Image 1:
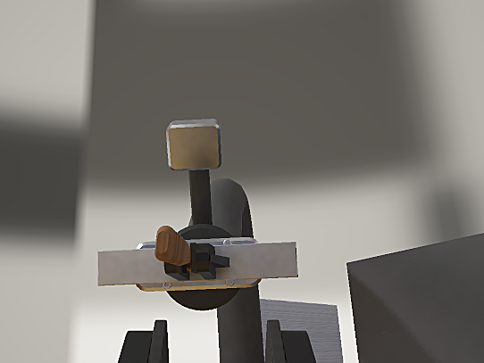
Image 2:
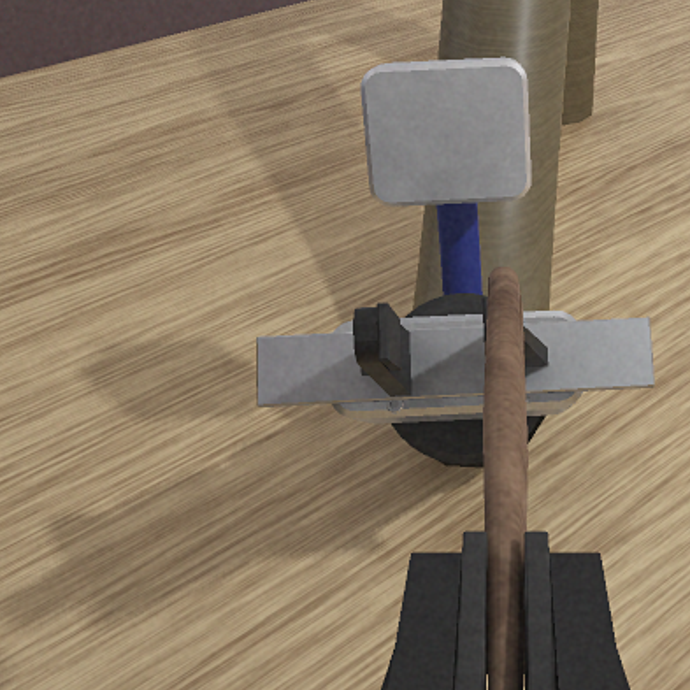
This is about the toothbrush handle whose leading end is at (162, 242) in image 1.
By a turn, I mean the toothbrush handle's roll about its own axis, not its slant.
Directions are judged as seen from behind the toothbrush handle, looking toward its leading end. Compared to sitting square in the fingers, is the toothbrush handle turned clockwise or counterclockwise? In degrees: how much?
Counterclockwise, 9°

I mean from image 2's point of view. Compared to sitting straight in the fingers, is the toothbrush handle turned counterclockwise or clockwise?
Counterclockwise

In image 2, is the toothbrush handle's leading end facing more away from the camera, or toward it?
Away
